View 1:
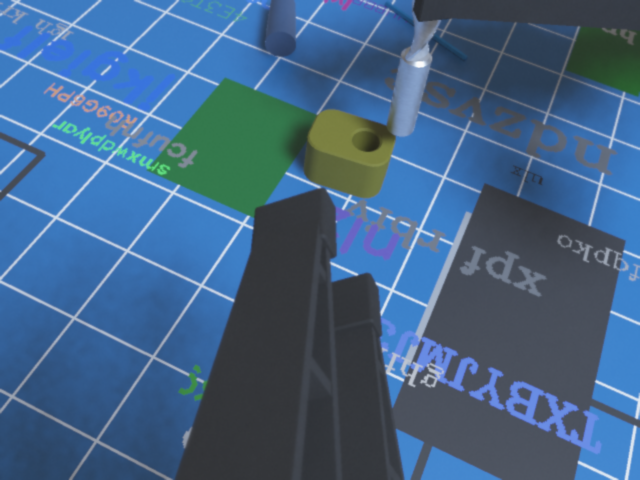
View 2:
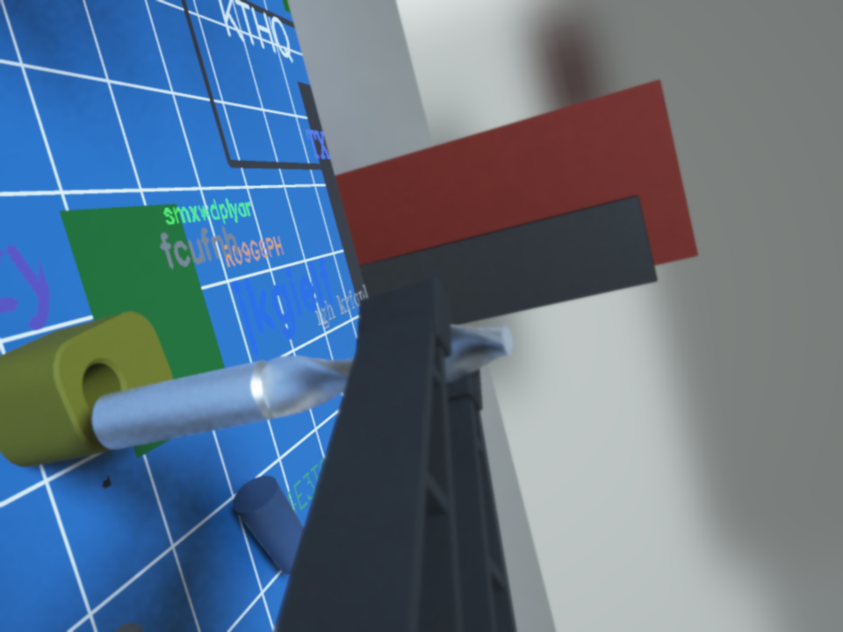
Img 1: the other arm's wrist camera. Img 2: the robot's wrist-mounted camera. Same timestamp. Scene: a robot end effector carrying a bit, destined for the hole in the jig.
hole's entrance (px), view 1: (366,139)
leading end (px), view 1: (399,128)
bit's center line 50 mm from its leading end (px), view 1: (421,34)
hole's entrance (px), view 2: (105,388)
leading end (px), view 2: (107,422)
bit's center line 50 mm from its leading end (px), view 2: (313,380)
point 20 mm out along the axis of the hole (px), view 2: (175,372)
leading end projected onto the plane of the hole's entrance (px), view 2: (77,428)
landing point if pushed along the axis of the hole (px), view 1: (395,141)
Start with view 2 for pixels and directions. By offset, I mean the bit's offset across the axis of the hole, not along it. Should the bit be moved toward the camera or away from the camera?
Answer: away from the camera
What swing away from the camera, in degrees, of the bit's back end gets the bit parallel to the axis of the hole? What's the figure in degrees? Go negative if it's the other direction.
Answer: -2
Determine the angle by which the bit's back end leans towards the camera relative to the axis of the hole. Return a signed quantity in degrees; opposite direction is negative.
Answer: -2
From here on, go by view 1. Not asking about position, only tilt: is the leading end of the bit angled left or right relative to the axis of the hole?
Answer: right
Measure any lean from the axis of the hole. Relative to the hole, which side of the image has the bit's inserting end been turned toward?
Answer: Right
